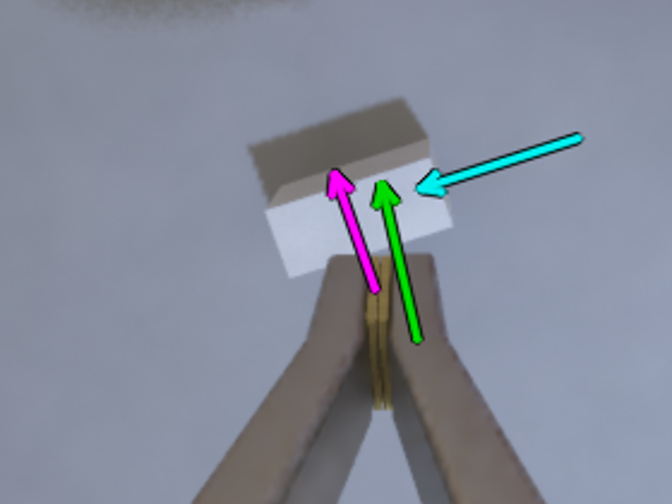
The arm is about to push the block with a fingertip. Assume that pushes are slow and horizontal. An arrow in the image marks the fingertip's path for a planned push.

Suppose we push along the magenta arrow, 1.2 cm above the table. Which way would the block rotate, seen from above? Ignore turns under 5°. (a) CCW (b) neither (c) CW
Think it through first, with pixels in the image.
The push goes from (375, 289) to (334, 174).
In the image, it goes mostly up.
The center of mass is at (362, 205).
The push's line passes left of the center of mass.
Pushing up, left of the center of mass, turns it clockwise.
Answer: c
